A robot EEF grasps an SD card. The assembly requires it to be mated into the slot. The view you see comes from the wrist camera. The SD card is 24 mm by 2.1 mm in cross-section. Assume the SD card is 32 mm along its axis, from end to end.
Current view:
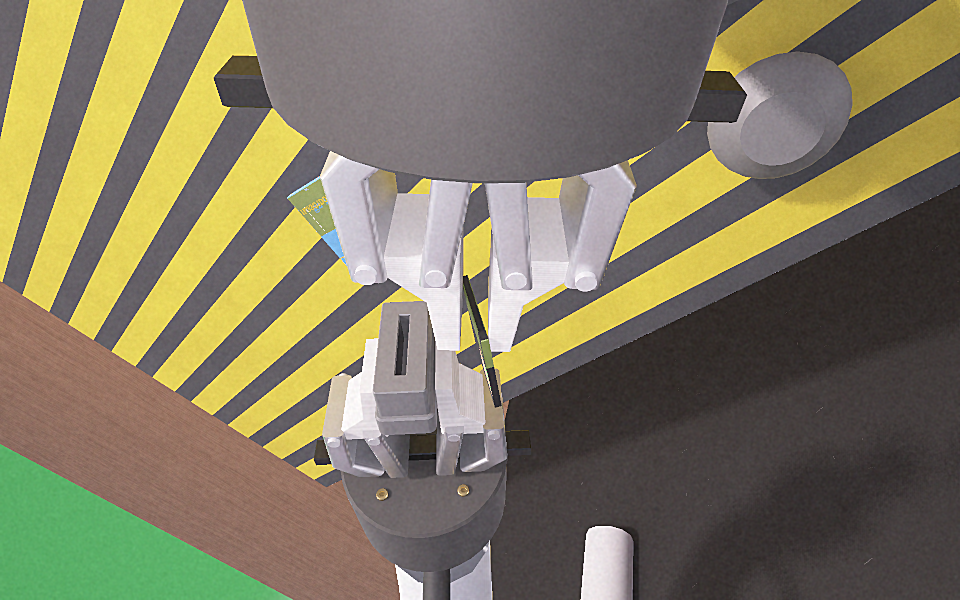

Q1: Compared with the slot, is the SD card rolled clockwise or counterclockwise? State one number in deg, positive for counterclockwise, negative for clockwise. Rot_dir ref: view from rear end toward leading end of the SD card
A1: 11

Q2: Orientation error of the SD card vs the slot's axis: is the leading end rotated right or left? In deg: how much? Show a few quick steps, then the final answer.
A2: Leading end at (488, 374)
30 mm back along its center line: (474, 310)
If it were straight, that would be at (488, 308)
The difference has a component of 13.5 px left
At about 3.77 px/mm, that's 13.5 / 3.77 = 3.6 mm
Its rear end leans asin(3.6 / 30) = 7° that way, so its leading end points right
So: right, 7°

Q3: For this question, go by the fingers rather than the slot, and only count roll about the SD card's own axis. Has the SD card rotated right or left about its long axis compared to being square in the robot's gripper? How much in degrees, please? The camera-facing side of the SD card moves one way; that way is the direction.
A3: right, 15°

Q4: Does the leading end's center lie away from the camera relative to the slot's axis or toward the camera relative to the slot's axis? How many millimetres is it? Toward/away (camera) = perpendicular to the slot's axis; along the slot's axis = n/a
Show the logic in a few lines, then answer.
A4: Leading end at (488, 374), slot at (402, 343)
Gap along the axis ≈ 4.9 mm
Pushed straight in, it lands at (488, 383)
Its miss has a component of 49.9 px toward the camera
Scale that way ≈ 2.5 px/mm
Offset = 49.9 / 2.5 = 20.0 mm
So: toward, 20.0 mm
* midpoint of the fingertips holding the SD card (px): (474, 316)
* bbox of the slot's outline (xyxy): [394, 314, 409, 374]
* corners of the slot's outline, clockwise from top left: (399, 314), (409, 314), (406, 374), (394, 374)
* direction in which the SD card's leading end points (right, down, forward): [0.13, 0.66, 0.74]
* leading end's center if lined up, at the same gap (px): (400, 333)
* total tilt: 7°
